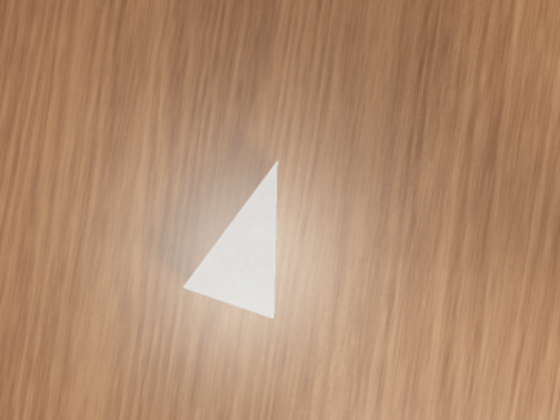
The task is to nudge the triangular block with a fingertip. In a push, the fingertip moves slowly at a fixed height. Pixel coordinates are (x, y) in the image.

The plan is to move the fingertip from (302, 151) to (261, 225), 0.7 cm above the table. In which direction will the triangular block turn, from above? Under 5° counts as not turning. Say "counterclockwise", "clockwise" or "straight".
counterclockwise
